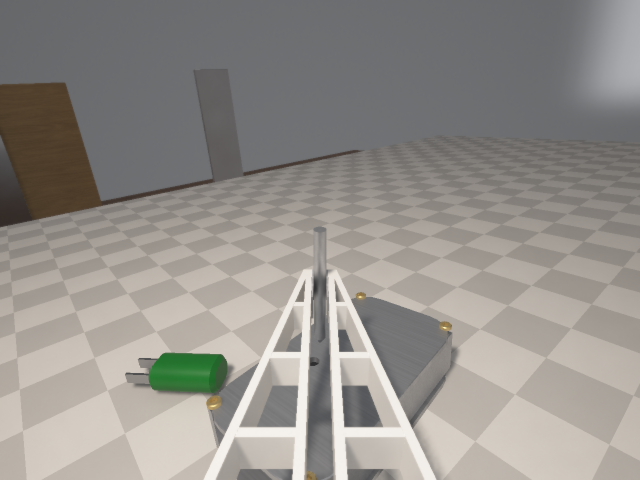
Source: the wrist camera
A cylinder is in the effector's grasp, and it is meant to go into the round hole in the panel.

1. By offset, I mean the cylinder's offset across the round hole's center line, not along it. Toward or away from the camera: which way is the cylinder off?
Toward the camera
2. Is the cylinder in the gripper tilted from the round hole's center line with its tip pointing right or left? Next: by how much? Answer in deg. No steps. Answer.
left, 4°
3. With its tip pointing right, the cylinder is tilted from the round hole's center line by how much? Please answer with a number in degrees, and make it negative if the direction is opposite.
-4
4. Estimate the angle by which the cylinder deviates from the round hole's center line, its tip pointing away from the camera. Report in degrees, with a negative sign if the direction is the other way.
6
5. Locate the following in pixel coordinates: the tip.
(319, 341)
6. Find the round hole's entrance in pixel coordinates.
(312, 361)
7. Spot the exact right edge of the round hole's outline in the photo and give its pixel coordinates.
(319, 360)
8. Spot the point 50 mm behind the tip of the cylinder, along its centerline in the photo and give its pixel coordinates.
(319, 250)
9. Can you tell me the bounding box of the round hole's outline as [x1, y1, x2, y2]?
[306, 357, 319, 366]
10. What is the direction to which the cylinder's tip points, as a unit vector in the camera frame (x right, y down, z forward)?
[0.00, 0.89, 0.46]
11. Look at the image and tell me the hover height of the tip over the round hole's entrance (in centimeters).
1.28 cm
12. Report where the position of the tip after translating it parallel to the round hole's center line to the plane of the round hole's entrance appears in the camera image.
(321, 362)
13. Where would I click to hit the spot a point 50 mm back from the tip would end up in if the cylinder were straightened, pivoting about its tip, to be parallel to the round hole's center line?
(311, 245)
